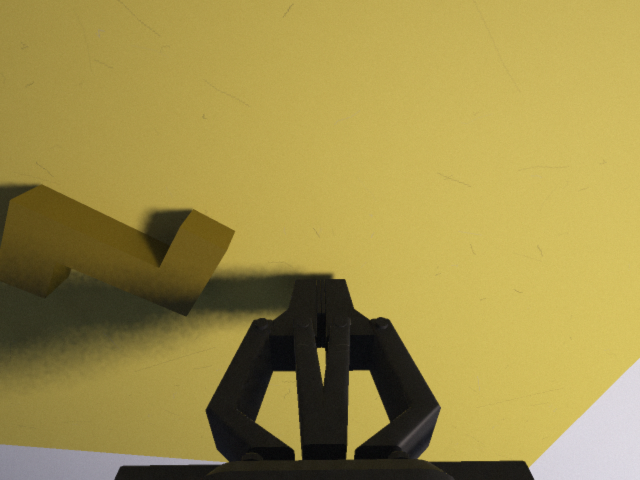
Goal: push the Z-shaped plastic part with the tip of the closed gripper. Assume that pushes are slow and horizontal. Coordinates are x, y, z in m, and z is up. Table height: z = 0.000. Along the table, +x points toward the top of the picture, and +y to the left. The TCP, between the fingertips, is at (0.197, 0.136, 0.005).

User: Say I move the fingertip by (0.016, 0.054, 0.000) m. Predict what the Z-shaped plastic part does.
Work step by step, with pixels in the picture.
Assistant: The push goes from (320, 296) to (195, 268).
In the picture, it goes mostly left.
The center of mass is at (118, 254). Projected to the push's height, it's at (121, 250).
The push's line passes through the center of mass.
Pushing left, through the center of mass, slides it with almost no turn.
Answer: It slides along with almost no turn.

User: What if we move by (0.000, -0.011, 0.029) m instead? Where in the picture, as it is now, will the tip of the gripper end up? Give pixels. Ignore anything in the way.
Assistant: (349, 345)

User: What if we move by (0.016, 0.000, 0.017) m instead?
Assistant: (321, 293)

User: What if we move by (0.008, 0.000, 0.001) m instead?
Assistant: (320, 284)
